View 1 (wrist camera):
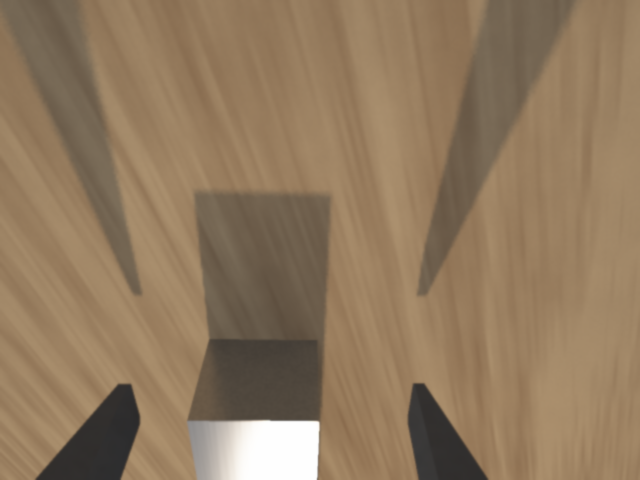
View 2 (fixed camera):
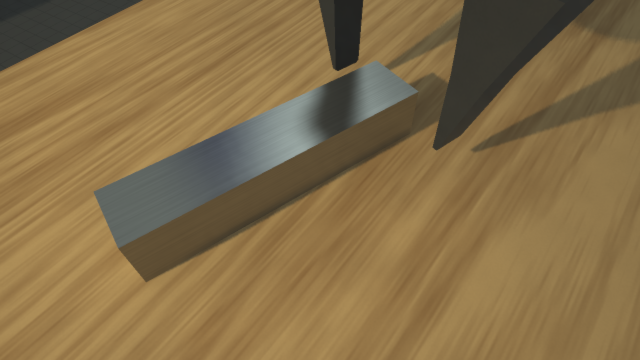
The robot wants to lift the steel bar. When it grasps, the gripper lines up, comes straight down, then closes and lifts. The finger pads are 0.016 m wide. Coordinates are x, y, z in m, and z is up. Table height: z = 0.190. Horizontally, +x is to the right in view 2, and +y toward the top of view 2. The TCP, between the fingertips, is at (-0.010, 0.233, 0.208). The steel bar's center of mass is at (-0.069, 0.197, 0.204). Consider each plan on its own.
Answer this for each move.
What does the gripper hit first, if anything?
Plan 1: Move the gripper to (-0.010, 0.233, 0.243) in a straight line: Nothing
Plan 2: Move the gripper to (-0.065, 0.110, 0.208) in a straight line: The steel bar
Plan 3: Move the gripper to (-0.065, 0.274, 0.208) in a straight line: The steel bar
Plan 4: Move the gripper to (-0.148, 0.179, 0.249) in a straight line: Nothing
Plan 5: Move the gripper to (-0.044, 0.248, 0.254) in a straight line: Nothing
